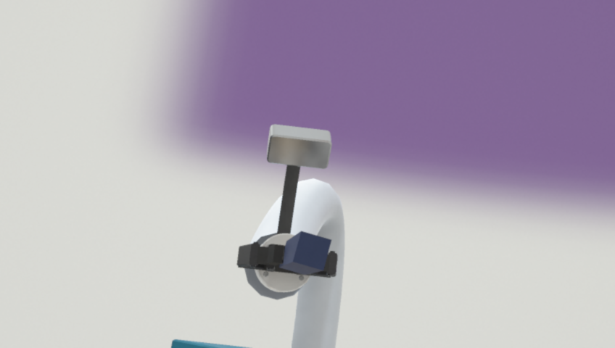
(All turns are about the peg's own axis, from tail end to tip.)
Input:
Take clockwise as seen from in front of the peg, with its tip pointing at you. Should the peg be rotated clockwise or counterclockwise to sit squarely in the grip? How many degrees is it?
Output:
counterclockwise, 9 deg

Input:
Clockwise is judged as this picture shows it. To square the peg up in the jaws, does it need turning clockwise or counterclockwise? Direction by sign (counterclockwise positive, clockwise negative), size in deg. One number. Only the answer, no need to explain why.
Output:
9
